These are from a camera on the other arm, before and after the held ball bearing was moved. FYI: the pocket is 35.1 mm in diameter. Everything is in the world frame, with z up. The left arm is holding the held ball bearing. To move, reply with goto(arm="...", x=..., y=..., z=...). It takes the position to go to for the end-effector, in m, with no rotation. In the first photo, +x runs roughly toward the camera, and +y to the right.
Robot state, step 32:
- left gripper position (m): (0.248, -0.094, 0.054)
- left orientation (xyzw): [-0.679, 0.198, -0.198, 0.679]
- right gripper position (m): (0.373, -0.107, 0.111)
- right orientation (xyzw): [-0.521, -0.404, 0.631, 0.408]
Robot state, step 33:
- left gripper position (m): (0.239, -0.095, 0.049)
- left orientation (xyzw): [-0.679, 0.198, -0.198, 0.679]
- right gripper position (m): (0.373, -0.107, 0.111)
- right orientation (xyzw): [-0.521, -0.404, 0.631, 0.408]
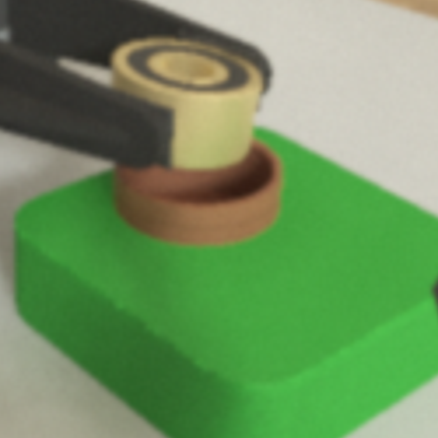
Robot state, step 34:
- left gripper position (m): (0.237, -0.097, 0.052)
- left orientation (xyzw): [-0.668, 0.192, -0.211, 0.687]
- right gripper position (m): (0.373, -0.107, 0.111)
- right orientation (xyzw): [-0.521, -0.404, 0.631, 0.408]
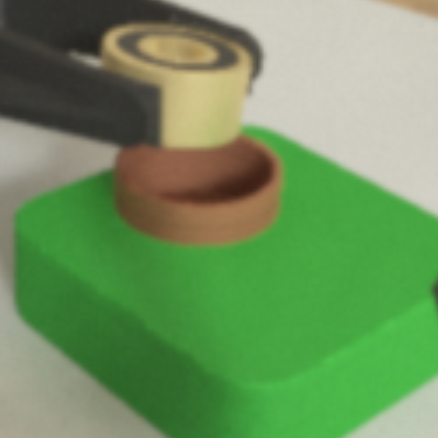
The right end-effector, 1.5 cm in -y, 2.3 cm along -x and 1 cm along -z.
goto(arm="right", x=0.350, y=-0.122, z=0.101)
